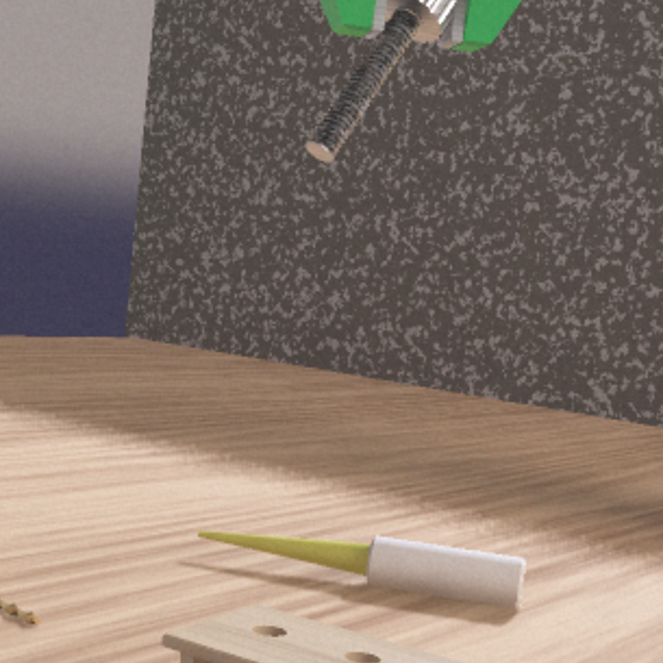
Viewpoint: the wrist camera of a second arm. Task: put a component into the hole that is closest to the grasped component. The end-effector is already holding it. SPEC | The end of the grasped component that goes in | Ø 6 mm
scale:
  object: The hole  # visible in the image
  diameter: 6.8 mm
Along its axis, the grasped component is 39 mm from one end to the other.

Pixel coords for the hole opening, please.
(269, 630)
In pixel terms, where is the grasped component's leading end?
(318, 152)
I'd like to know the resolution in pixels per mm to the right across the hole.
5.2
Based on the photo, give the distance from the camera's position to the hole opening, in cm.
25.3 cm
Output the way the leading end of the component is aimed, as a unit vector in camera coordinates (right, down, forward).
[-0.53, 0.82, -0.23]
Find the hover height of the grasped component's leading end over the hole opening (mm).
91
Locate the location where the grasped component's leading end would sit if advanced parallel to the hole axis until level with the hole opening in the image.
(268, 628)
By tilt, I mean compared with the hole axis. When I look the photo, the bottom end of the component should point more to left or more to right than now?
right
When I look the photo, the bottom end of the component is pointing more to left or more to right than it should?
left
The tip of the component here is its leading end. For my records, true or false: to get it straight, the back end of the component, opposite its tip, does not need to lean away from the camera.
True
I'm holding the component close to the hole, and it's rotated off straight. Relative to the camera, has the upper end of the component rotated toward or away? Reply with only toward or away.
away
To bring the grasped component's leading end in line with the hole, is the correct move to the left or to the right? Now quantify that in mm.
0 mm
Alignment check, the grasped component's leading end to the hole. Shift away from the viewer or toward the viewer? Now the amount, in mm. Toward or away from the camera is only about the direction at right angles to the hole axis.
1 mm toward
